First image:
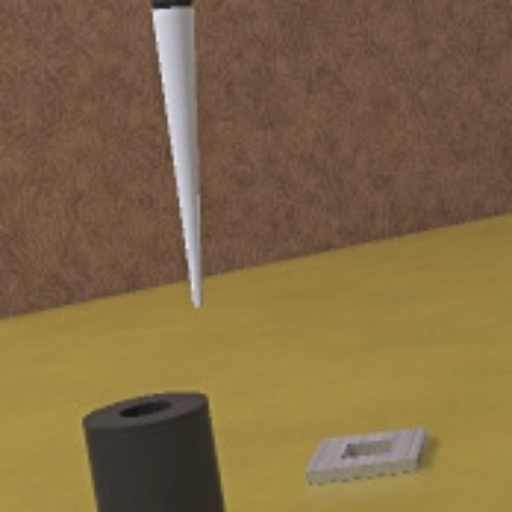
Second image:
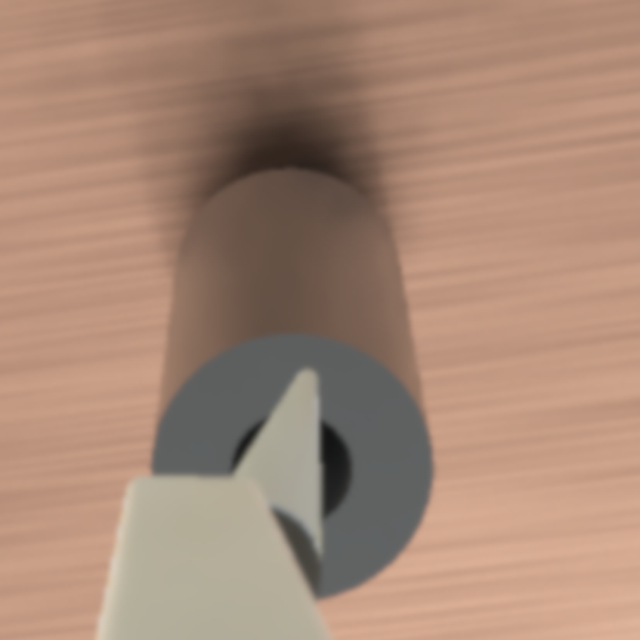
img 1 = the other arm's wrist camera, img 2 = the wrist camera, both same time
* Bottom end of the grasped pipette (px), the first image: (198, 306)
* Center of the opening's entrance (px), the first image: (145, 409)
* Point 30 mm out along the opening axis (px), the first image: (119, 247)
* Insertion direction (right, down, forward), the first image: [0.13, 0.98, 0.12]
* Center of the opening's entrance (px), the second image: (291, 470)
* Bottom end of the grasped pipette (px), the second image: (307, 379)
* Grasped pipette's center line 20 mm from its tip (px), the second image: (290, 436)
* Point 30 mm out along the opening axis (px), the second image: (294, 601)
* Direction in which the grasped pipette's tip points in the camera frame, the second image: [0.14, -0.26, 0.96]
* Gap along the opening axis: 16.6 mm
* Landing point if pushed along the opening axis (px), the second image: (304, 321)
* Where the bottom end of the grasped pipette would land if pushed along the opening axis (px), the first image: (212, 394)

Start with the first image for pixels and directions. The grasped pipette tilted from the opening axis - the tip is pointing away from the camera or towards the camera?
Towards

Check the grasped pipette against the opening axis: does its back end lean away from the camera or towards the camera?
Away

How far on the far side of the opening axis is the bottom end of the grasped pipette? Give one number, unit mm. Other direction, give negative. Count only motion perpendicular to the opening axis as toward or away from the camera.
1.8

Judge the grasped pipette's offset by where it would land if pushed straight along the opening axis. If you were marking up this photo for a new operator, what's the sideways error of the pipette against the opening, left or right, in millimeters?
Right, 12.2 mm

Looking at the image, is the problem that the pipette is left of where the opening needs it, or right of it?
It's right of it.

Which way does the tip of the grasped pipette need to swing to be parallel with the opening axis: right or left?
Right

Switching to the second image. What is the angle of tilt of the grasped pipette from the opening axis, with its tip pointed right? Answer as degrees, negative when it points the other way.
4
